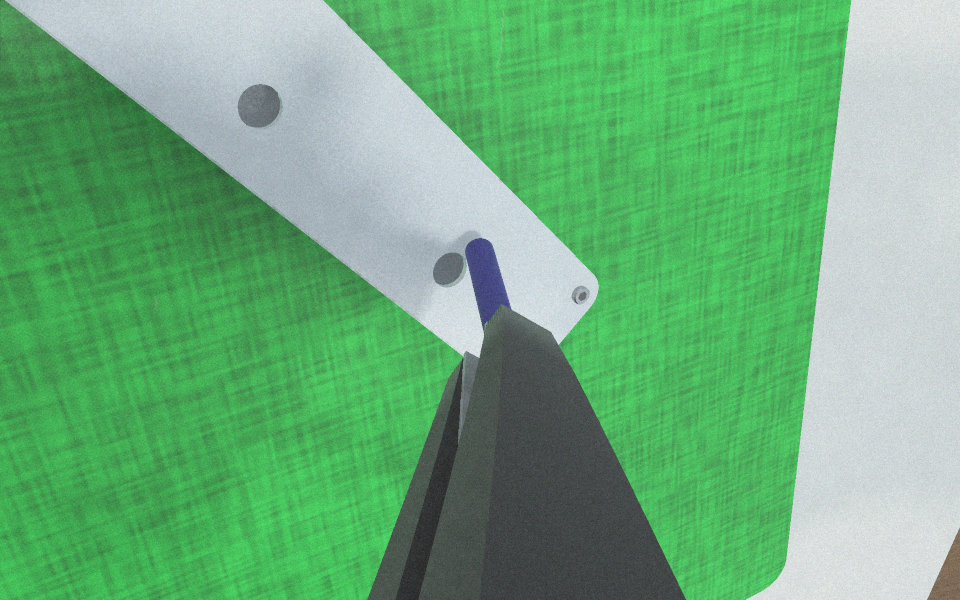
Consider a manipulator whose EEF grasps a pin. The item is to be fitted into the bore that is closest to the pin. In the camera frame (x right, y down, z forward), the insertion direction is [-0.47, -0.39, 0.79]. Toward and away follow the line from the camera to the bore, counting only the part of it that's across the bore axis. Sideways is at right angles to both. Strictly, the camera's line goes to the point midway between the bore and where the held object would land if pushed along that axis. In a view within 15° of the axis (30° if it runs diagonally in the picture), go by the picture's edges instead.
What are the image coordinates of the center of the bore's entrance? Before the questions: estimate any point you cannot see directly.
x=450, y=270

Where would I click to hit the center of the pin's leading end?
x=479, y=250

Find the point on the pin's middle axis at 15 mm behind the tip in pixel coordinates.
x=489, y=289

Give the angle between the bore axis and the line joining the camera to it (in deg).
34.8

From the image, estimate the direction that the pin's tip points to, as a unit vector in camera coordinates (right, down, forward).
[-0.12, -0.53, 0.84]

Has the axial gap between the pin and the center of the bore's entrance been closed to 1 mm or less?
No

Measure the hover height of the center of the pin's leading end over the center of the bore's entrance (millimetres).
4.8

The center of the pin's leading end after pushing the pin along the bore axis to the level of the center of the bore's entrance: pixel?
x=468, y=242

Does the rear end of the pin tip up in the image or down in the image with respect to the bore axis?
Down

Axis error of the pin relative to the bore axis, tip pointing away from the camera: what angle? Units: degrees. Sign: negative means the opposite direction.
11.1

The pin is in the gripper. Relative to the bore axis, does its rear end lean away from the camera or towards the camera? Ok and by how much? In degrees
11.1° towards

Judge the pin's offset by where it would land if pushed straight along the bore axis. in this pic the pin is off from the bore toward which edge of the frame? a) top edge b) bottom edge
a

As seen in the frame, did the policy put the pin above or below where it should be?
Above

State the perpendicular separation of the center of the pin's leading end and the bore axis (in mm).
6.7
